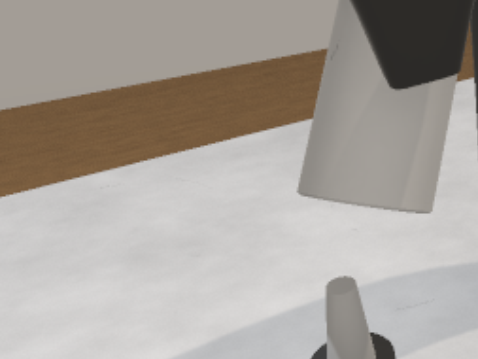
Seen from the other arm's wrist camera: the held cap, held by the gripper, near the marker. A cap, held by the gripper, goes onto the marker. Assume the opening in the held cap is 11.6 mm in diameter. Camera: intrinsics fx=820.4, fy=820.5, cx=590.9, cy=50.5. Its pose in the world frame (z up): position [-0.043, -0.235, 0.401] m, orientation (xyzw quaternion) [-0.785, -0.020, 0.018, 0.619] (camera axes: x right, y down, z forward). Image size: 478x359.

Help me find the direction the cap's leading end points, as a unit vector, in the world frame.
[-0.13, -0.41, -0.90]
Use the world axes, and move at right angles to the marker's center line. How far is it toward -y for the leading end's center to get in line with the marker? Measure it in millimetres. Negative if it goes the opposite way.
1.8
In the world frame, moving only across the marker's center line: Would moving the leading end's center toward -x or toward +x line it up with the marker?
-x
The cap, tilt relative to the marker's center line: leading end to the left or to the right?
left
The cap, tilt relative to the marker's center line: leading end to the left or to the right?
left
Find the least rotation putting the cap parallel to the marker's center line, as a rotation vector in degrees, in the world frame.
[33, -7, -1]
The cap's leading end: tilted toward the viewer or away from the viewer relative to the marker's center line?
toward
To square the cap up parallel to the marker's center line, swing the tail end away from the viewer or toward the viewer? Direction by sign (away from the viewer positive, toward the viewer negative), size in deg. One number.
-29
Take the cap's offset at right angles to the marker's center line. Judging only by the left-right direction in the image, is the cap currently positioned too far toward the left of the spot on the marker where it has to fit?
No
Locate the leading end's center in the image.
(365, 204)
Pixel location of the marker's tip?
(341, 285)
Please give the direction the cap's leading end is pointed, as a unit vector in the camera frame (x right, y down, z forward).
[-0.15, 0.97, -0.18]
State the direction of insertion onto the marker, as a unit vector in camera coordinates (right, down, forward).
[0.00, 0.93, 0.37]
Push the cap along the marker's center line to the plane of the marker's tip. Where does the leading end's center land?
(374, 276)
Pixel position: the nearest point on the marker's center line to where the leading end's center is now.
(330, 212)
